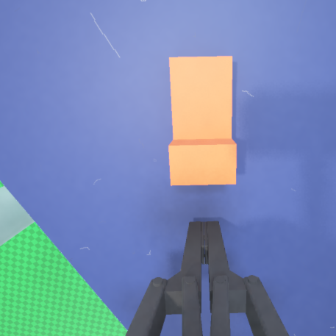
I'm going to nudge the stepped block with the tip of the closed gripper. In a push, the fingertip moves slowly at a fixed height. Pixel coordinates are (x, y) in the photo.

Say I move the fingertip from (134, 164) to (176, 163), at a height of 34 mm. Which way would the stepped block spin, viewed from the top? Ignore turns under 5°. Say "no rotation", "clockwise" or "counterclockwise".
counterclockwise
